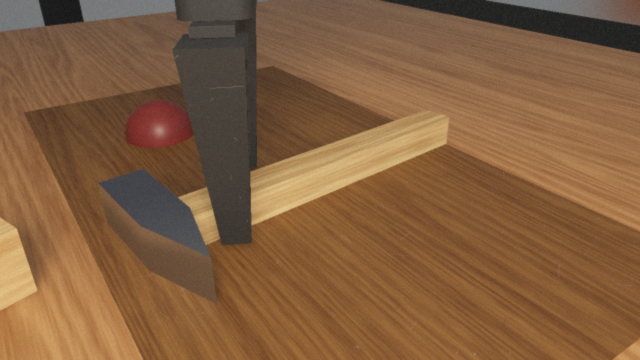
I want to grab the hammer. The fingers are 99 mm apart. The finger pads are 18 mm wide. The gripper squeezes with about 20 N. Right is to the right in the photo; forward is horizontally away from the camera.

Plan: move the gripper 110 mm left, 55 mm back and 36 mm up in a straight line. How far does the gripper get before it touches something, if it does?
About 12 mm
